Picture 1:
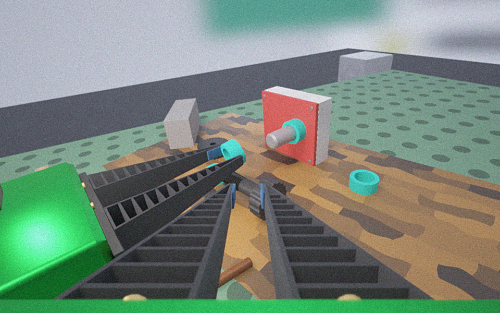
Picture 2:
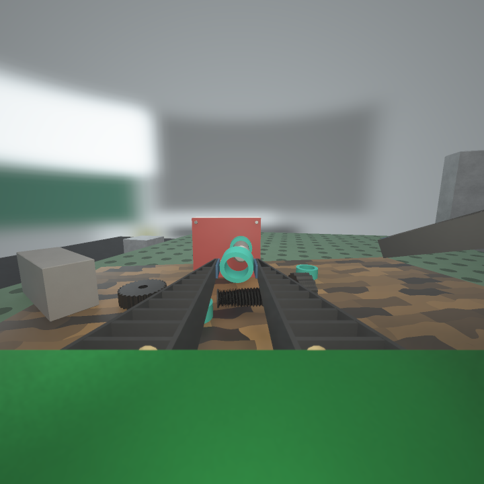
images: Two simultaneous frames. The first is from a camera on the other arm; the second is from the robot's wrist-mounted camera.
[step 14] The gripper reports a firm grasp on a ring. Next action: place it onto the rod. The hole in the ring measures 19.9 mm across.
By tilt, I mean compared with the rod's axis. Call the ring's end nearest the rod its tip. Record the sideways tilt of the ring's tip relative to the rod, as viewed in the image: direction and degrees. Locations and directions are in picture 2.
Right, 6.0°

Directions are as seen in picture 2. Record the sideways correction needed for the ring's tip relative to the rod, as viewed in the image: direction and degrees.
Left, 6.0°

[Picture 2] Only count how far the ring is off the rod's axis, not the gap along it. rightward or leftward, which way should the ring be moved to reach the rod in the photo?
rightward

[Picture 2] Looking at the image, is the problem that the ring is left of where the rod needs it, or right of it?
It's left of it.

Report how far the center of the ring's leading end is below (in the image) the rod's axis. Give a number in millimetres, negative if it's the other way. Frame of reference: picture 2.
-4.5

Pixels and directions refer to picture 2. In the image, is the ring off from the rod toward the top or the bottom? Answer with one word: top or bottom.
top

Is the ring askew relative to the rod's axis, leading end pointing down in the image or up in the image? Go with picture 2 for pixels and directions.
Up
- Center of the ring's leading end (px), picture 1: (238,150)
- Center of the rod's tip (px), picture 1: (270,142)
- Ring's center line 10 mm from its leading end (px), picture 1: (230,155)
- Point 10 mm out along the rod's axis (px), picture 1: (264,145)
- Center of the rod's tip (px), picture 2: (241,254)
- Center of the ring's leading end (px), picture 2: (237,261)
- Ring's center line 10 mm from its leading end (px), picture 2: (236,266)
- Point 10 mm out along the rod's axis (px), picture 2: (241,256)
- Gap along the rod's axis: 42.3 mm
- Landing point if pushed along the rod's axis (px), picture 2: (238,250)
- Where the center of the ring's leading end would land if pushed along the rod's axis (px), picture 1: (268,137)

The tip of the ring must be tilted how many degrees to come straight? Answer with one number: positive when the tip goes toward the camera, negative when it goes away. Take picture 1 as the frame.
-10.9°

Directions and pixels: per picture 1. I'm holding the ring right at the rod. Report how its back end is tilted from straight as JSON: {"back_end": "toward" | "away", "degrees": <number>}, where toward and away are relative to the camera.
{"back_end": "away", "degrees": 10.9}
